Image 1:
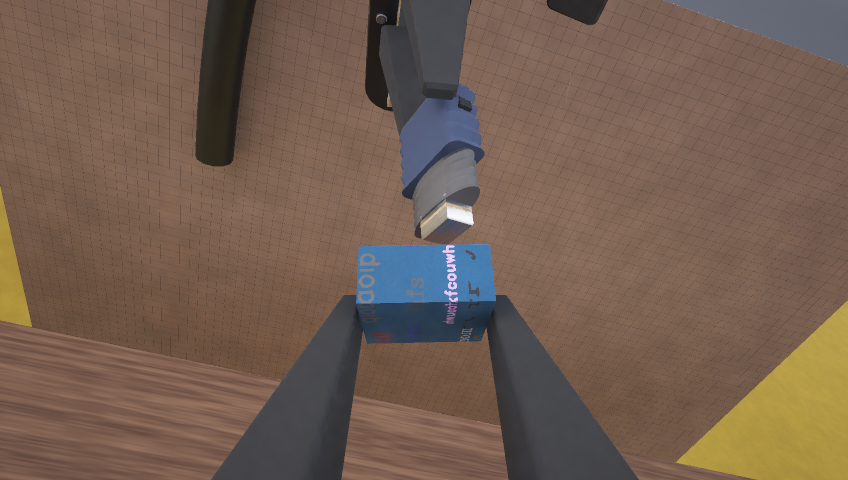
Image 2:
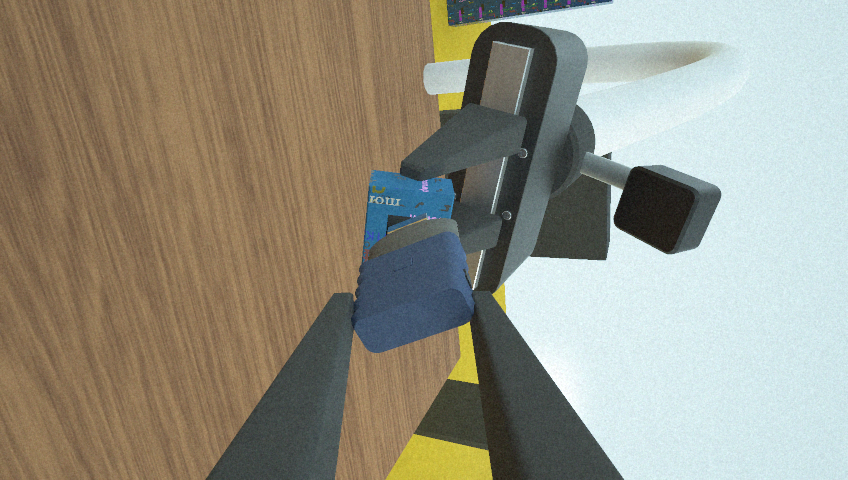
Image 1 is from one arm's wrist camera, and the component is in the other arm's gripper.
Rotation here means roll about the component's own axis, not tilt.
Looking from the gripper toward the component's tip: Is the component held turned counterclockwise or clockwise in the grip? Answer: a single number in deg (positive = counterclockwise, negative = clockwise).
23
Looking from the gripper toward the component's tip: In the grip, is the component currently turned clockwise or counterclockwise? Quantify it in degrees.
Counterclockwise, 23°
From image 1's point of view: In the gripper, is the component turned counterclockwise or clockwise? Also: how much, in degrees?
Clockwise, 23°
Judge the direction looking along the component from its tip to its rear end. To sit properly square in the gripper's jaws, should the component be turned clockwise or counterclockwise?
Counterclockwise
